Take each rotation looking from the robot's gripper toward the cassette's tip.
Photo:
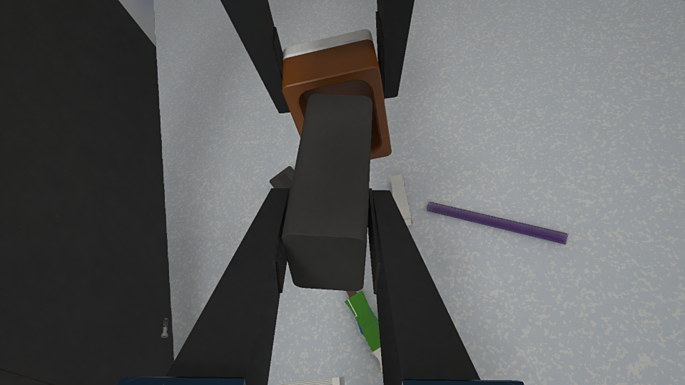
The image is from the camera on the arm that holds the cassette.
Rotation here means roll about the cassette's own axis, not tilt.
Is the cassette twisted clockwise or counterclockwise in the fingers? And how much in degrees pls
Counterclockwise, 2°

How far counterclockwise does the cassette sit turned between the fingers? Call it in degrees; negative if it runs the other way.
2
